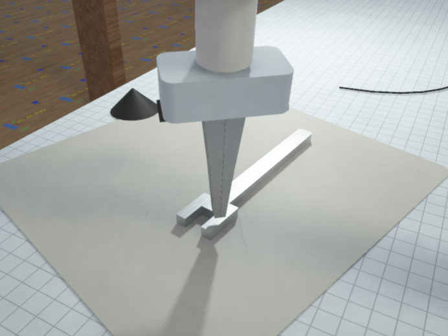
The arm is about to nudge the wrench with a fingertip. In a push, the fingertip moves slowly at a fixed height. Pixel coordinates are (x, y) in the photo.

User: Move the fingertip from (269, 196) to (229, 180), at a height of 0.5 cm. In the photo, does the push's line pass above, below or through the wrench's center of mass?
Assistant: Below it

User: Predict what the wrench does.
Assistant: It slides, and turns clockwise by about 15° (seen from above).
